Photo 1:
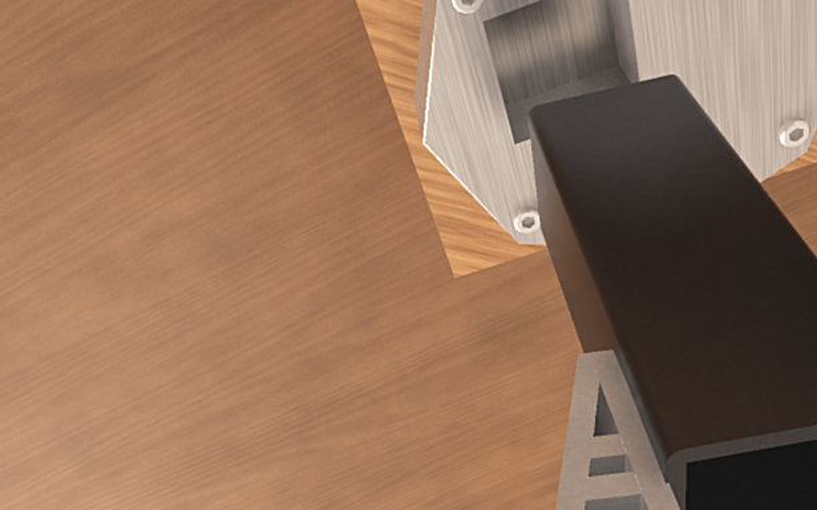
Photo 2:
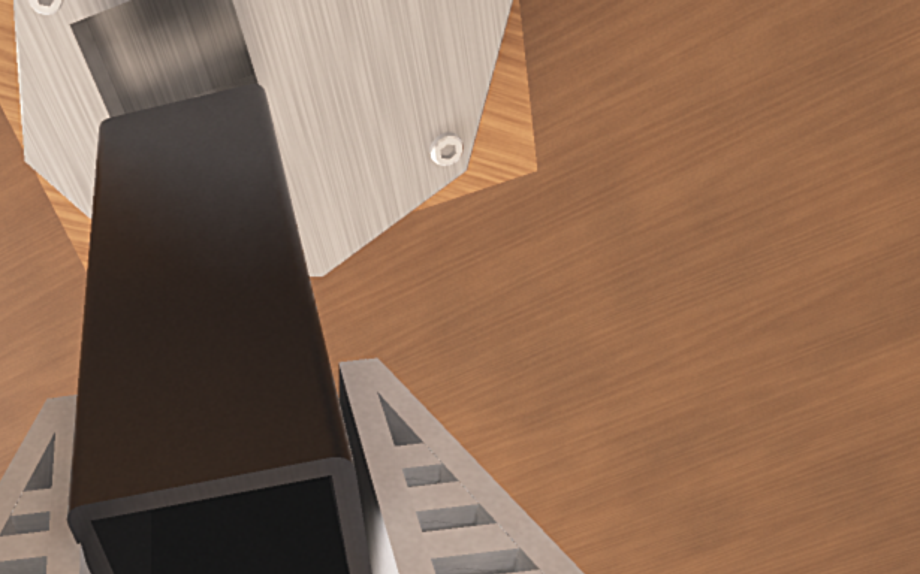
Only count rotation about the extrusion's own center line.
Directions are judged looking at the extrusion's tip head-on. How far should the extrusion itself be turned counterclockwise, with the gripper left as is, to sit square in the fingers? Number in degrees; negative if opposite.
+6.7
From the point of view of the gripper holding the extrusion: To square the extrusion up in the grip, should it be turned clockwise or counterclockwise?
clockwise
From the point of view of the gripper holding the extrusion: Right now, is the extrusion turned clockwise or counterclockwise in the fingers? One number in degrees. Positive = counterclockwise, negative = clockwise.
+6.7
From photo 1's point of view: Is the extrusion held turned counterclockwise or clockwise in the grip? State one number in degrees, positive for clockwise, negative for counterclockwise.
-6.7
